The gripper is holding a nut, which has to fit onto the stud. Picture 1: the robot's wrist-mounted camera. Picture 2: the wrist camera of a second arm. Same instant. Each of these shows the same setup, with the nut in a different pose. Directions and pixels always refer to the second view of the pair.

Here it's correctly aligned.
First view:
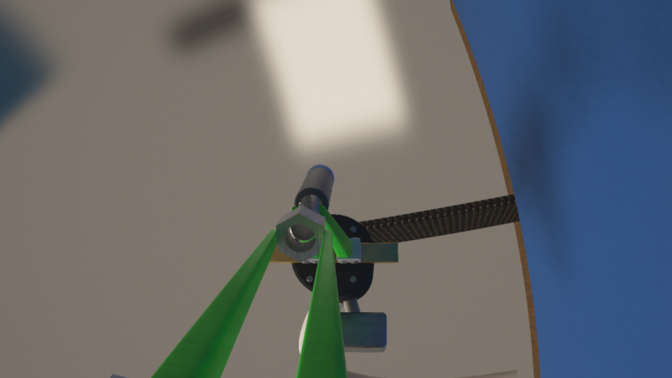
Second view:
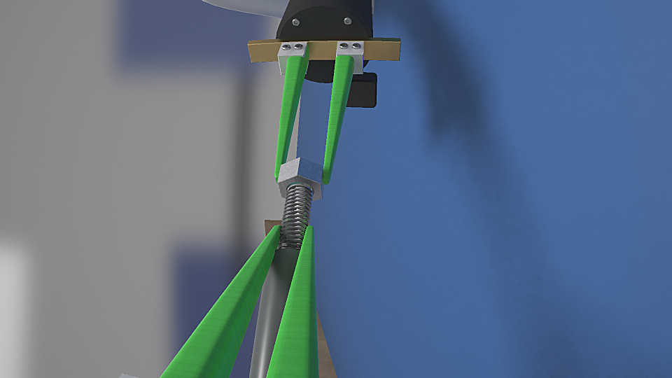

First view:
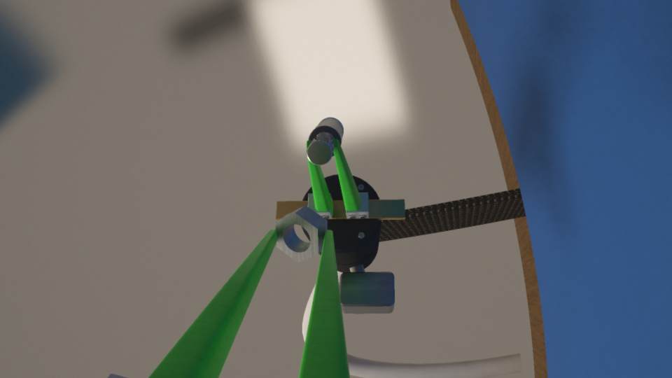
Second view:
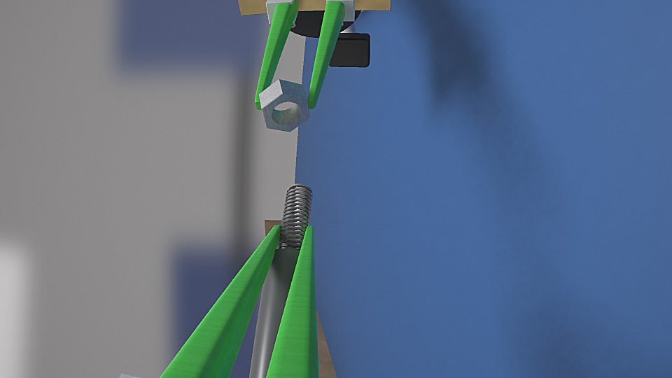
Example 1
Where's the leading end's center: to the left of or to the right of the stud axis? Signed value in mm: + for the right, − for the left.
-12
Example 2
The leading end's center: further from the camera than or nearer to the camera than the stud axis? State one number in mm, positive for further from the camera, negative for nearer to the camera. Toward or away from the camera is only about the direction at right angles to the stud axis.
-28
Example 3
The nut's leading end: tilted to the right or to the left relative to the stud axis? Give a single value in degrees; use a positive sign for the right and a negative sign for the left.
17.9
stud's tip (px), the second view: [300, 191]
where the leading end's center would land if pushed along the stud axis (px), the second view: [279, 144]
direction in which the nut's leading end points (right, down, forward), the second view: [0.26, 0.77, -0.58]

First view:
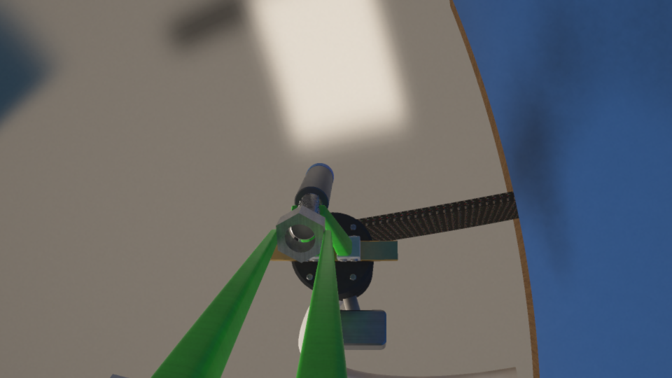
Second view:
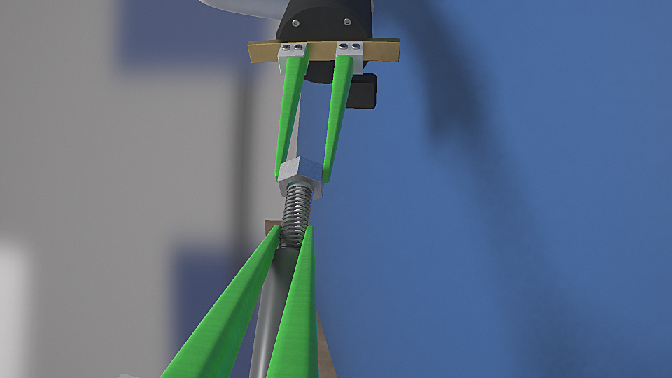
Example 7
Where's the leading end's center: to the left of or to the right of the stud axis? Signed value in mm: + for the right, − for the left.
0
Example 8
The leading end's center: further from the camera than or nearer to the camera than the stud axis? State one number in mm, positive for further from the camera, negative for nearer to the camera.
0
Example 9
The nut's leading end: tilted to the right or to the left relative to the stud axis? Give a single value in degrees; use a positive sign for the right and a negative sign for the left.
0.0
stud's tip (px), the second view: [300, 191]
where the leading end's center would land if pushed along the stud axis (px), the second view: [300, 190]
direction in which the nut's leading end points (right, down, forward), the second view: [-0.06, 0.79, -0.61]

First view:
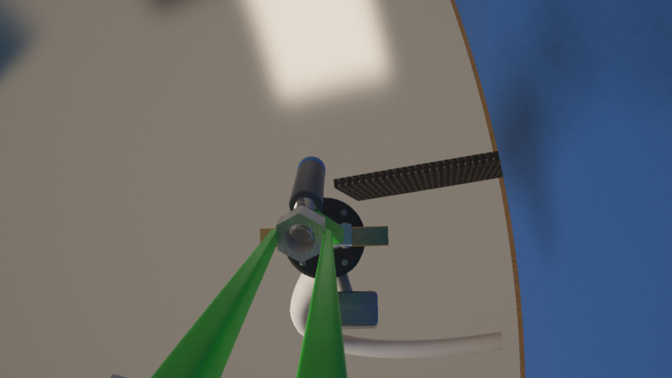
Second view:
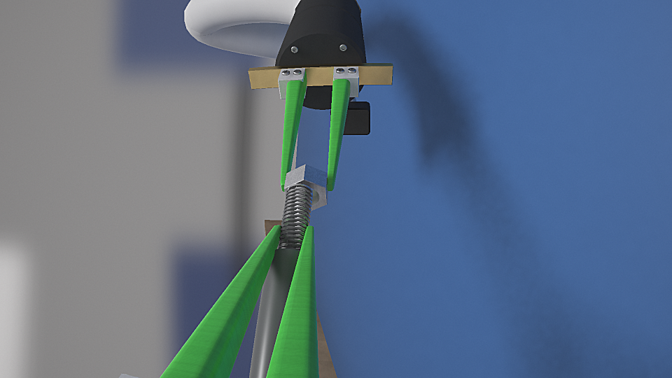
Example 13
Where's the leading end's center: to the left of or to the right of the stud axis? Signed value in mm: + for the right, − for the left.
3
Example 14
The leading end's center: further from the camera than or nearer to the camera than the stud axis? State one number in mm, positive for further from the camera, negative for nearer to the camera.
6
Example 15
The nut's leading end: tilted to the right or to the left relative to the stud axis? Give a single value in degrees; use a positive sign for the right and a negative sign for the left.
1.0
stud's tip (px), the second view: [300, 191]
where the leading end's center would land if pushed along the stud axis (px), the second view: [305, 199]
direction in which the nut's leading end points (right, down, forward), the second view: [-0.02, 0.71, -0.70]
